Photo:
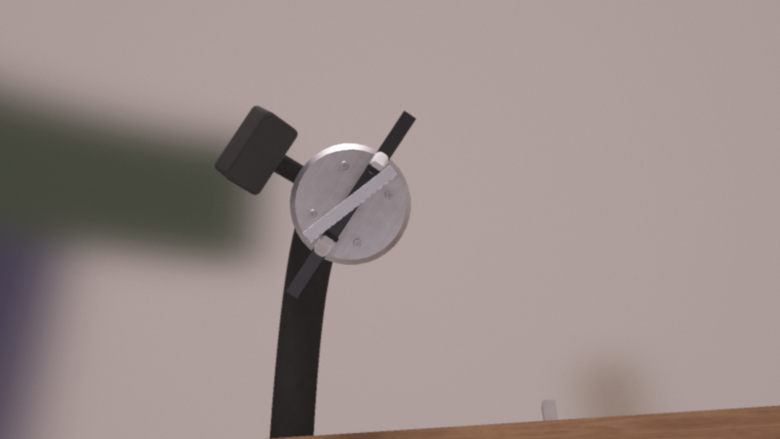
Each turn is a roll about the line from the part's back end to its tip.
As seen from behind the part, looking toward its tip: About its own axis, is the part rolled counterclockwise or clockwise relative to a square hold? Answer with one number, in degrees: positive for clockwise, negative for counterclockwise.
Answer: -19
